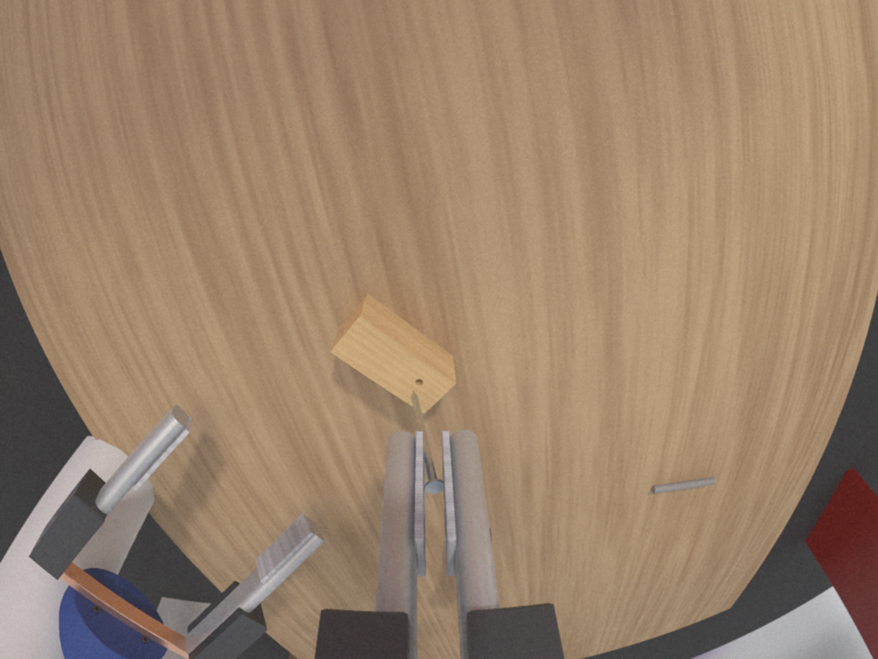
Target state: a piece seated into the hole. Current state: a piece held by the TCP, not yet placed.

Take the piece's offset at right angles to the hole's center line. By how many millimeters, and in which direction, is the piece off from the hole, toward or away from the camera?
2.2 mm toward the camera
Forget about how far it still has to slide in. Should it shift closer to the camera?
No
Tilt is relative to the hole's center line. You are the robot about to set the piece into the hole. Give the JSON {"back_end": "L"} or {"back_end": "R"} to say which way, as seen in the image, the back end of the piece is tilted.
{"back_end": "R"}
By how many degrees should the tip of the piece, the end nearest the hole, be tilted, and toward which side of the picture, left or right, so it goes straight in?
8° to the right
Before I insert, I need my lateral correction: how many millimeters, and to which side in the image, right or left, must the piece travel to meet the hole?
2.6 mm, right
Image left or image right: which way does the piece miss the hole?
Image left
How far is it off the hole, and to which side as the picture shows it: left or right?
2.6 mm to the left
